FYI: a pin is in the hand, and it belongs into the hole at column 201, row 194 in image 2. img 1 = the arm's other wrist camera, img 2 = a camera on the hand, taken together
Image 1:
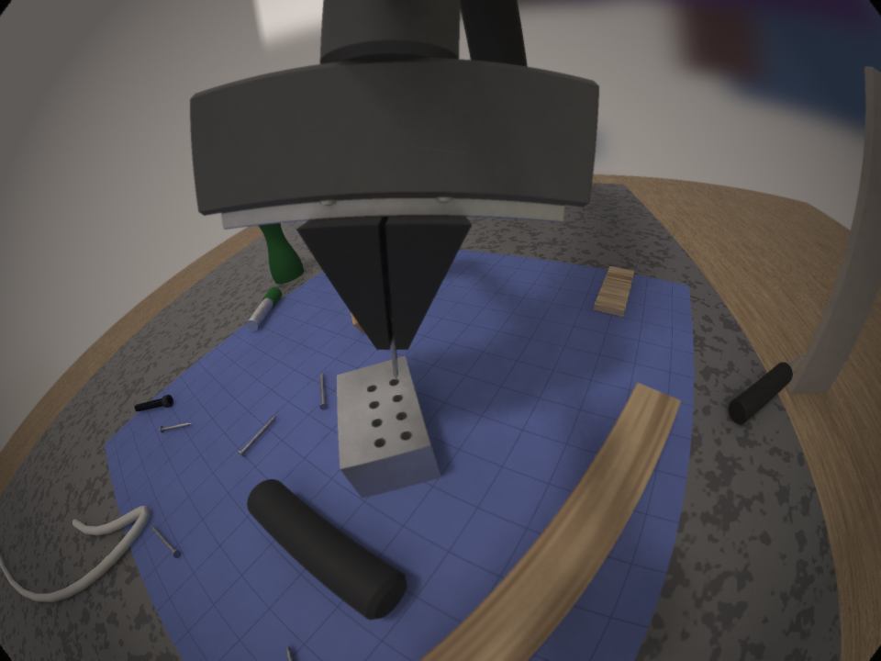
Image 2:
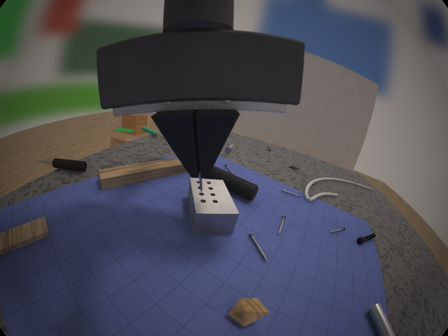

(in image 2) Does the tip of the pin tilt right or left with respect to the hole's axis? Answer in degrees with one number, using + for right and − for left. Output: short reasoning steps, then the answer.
Tip at (201, 192)
20 mm back along its center line: (200, 170)
If it were straight, that would be at (205, 170)
The difference has a component of 4.9 px left
At about 1.32 px/mm, that's 4.9 / 1.32 = 3.7 mm
Its top leans asin(3.7 / 20) = 11° that way, so its tip points right
Answer: 11
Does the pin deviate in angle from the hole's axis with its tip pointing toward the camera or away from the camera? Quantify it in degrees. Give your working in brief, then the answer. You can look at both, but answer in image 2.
Tip at (201, 192)
20 mm back along its center line: (200, 170)
If it were straight, that would be at (205, 170)
The difference has a component of 1.2 px toward the camera
At about 0.57 px/mm, that's 1.2 / 0.57 = 2.1 mm
Its top leans asin(2.1 / 20) = 6° that way, so its tip points away from the camera
Answer: Away, 6°
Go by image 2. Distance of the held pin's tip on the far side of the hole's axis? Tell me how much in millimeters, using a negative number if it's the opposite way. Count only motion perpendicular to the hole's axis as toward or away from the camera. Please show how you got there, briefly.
Image 2: tip at (201, 192), hole at (201, 194)
Image 1: tip at (396, 380), hole at (397, 398)
Let g be the gap along the axis, d the offset away from image 2's camera, and s the offset to the right in image 2
s ≈ -0.3 mm
In image 2 it looks 1.5 mm out along the axis: 0.84 g + 0.55 d = 1.5
In image 1 it looks 7.1 mm out along the axis: 0.72 g - 0.66 d + 0.23 s = 7.1
Solving: g = 5.2 mm, d = -5.2 mm
Answer: -5.2
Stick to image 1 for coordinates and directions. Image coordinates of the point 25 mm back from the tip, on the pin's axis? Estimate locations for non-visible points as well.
(392, 326)
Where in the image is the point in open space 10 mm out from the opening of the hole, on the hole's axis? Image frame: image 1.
(391, 380)
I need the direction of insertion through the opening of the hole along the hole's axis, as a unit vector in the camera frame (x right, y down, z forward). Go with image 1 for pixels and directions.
[0.16, 0.80, 0.58]
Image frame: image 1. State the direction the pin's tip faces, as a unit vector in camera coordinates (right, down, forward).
[-0.02, 0.87, 0.49]
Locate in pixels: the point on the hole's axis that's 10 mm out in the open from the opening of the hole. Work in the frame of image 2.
(203, 184)
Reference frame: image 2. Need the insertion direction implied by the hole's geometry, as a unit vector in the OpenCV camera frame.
[-0.21, 0.90, 0.39]
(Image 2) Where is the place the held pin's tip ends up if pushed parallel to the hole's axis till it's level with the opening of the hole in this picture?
(200, 197)
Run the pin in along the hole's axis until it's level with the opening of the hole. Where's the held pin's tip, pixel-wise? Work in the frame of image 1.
(399, 388)
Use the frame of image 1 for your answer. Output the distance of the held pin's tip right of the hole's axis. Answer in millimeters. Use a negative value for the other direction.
1.9
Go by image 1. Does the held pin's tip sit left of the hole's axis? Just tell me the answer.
No
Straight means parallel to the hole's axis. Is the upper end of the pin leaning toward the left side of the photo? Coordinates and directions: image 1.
No
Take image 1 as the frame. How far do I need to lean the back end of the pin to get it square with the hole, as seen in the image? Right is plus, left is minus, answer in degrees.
-12°
